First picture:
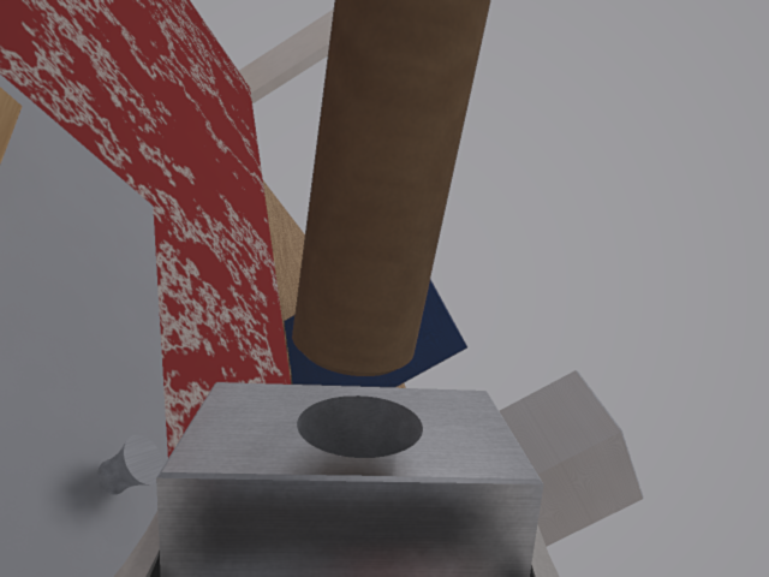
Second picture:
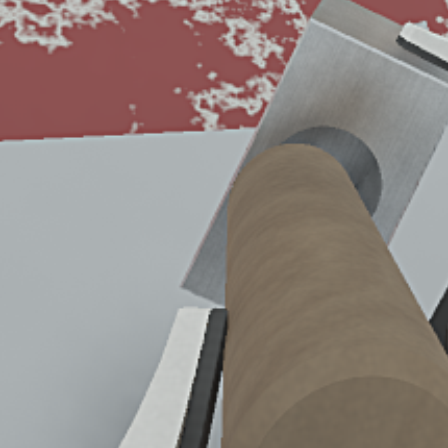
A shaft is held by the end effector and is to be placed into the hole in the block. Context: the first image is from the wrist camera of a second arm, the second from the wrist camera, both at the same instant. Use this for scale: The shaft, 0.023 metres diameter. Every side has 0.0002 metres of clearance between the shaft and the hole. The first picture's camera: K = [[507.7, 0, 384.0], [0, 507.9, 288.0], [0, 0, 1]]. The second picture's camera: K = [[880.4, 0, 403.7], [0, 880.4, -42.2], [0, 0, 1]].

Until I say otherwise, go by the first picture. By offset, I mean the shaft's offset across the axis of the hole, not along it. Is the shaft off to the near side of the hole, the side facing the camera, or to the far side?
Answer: far

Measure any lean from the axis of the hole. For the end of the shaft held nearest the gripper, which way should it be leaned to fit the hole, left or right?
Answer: left

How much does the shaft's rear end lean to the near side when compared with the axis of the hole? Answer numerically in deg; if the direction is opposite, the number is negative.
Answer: +7

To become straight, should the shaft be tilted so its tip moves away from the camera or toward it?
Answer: It should be tilted so its tip moves toward the camera.
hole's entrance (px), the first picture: [360, 423]
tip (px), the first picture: [352, 349]
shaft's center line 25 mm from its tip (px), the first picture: [374, 220]
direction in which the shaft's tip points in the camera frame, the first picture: [-0.17, 0.93, 0.33]
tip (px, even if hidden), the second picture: [291, 204]
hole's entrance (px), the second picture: [323, 184]
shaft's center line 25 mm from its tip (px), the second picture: [301, 246]
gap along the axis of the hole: 12.7 mm
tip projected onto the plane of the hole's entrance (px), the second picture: [297, 184]
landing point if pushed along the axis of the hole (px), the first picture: [349, 411]
